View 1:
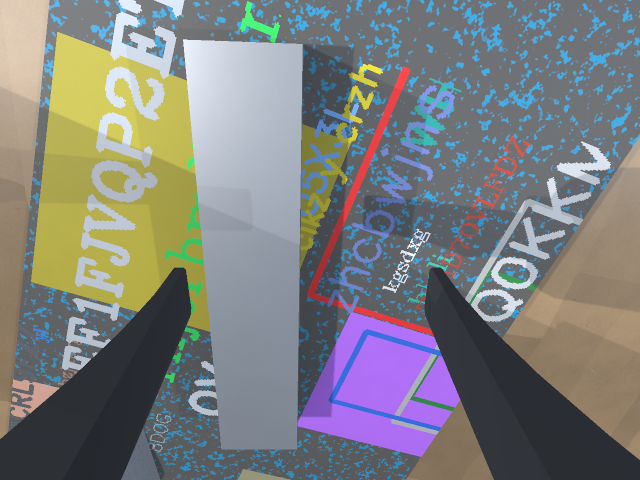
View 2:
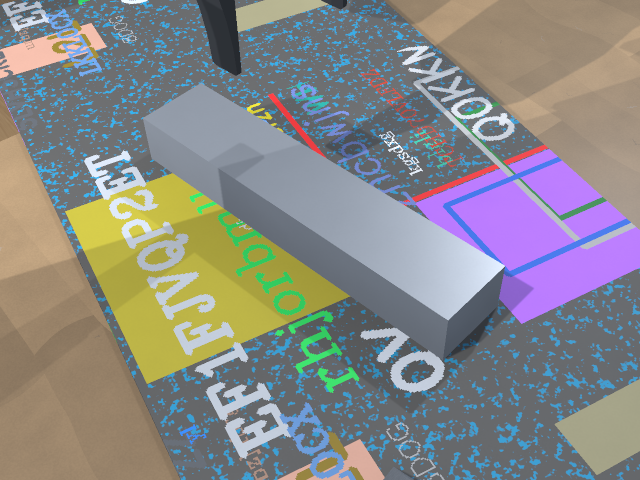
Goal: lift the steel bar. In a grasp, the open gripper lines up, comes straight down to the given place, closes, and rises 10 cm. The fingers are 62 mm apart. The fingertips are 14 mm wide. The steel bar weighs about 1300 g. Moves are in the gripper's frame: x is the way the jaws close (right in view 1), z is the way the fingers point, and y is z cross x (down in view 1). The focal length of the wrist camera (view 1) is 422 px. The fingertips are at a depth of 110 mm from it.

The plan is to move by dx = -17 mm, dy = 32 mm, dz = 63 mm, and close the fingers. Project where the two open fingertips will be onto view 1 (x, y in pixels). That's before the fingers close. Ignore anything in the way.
(194, 276) and (340, 276)

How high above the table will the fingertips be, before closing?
14 mm

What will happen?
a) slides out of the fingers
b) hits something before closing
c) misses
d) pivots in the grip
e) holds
e

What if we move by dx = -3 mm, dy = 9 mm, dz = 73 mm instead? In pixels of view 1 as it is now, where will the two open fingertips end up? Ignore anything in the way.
(228, 216) and (374, 216)

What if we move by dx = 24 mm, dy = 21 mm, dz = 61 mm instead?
(292, 255) and (441, 255)

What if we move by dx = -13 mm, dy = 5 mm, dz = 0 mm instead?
(141, 306) and (376, 305)
